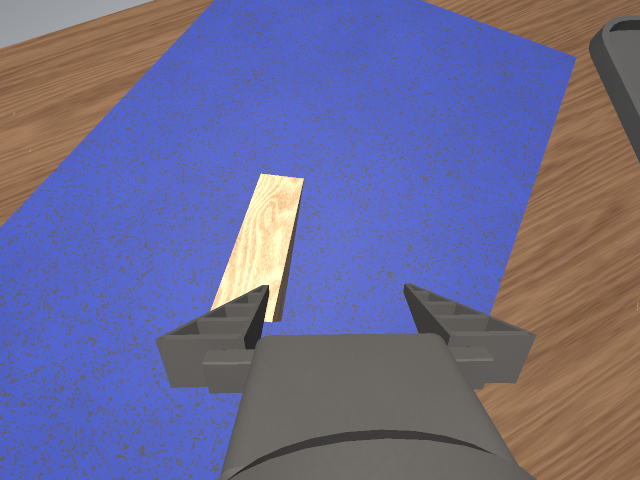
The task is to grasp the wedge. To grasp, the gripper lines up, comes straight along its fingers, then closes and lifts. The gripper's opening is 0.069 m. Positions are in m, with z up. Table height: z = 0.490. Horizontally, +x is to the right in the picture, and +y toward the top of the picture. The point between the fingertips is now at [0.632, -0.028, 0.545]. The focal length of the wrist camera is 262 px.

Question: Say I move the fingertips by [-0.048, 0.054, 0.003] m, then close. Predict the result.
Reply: The fingers miss it, and close on air.

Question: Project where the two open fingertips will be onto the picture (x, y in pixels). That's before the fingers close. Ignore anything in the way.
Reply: [186, 190] and [311, 189]

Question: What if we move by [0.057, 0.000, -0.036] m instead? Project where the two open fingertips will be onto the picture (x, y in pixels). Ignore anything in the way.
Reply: [368, 295] and [474, 294]

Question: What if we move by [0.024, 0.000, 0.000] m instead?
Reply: [315, 289] and [450, 287]

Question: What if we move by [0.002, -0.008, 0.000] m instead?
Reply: [272, 305] and [409, 303]

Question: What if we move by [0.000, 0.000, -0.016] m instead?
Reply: [274, 291] and [394, 290]

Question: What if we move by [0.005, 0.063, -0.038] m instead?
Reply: [290, 206] and [386, 205]

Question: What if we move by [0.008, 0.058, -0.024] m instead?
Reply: [291, 204] and [395, 203]

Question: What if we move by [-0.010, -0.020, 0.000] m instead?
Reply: [246, 331] and [387, 329]
